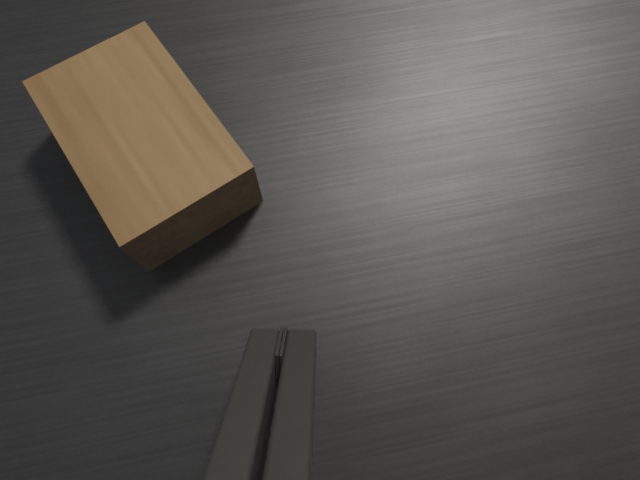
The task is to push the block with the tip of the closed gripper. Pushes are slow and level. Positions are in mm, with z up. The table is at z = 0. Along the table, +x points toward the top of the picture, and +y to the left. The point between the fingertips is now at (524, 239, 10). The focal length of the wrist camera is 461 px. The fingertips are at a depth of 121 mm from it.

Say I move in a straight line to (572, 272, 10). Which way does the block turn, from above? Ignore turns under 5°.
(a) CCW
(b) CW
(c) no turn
c
